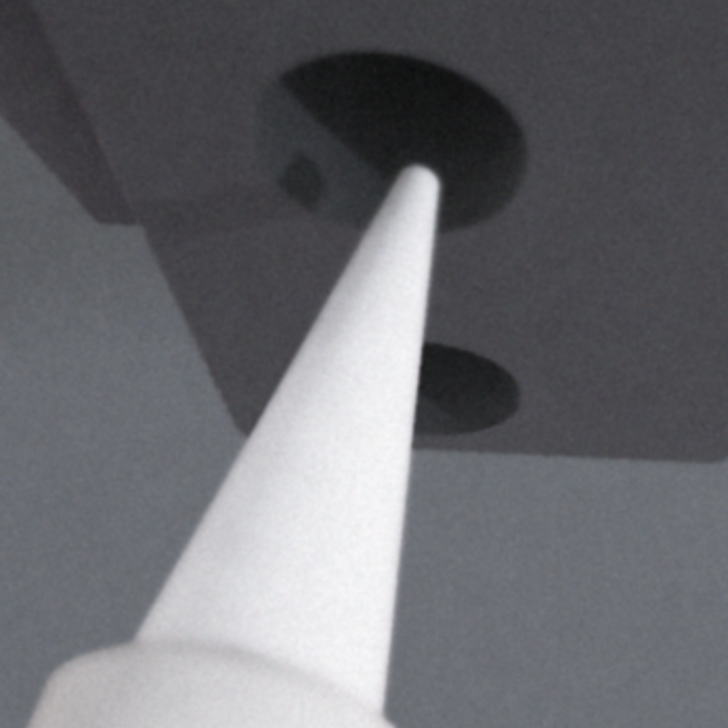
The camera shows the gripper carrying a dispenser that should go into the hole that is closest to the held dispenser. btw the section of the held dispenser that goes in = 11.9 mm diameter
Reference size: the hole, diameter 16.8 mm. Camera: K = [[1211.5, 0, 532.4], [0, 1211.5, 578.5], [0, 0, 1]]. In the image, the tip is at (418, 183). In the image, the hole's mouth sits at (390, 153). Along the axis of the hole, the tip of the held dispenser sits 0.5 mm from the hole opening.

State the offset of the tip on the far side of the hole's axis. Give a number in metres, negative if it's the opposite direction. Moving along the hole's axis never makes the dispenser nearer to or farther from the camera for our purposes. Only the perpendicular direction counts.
+0.0018
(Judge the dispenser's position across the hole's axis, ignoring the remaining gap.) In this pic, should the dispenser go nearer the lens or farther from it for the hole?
Nearer
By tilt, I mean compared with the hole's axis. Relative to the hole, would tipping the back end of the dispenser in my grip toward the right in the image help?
Yes
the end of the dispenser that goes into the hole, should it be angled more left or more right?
left
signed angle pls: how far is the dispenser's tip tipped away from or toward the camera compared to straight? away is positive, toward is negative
+15°
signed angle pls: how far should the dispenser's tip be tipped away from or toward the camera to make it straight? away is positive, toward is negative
-15°
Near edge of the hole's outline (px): (397, 53)
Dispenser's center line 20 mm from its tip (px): (342, 420)
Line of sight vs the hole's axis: 52 degrees
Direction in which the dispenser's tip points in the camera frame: [0.15, -0.81, 0.57]
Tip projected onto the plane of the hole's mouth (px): (419, 176)
